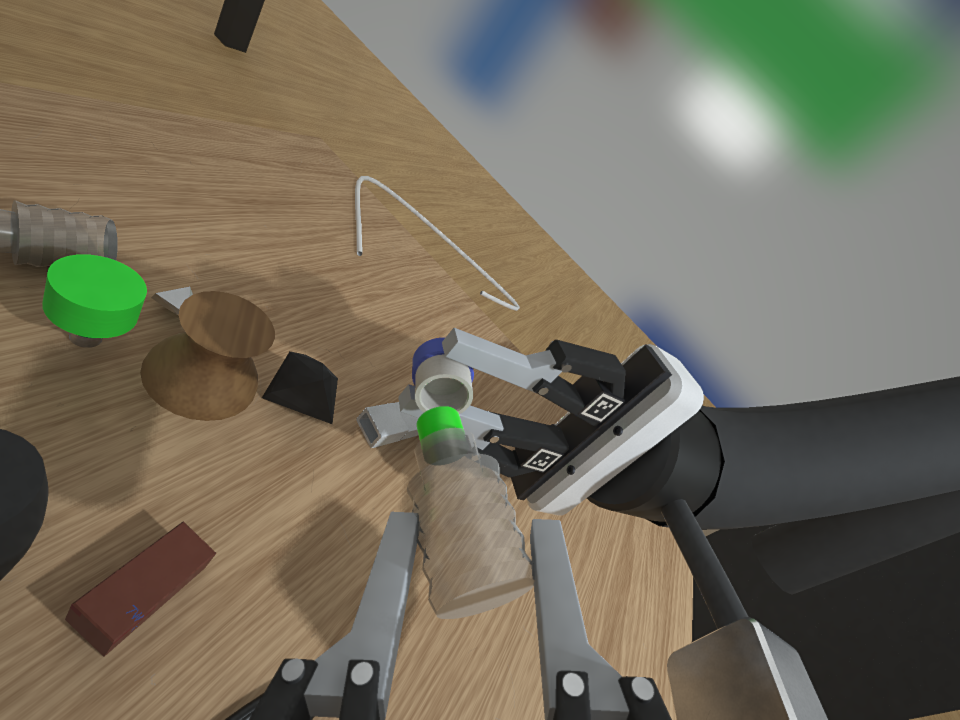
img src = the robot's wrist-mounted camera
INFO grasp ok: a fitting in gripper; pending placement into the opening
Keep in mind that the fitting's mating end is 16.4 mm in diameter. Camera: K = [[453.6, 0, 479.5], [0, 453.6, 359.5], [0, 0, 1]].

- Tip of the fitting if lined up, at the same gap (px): [445, 420]
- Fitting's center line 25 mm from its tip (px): [453, 478]
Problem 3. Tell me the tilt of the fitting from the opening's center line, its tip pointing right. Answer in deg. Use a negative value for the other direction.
-10.8
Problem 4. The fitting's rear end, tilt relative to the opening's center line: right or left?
Right
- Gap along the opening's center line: 13.4 mm
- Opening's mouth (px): [444, 396]
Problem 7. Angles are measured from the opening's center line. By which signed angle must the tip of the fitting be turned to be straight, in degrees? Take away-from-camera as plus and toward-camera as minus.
+12.1°
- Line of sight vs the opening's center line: 41.1 deg
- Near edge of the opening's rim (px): [443, 378]
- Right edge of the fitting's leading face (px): [457, 414]
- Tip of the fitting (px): [437, 419]
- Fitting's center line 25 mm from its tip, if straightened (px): [439, 471]
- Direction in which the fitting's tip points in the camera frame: [-0.28, -0.73, 0.63]
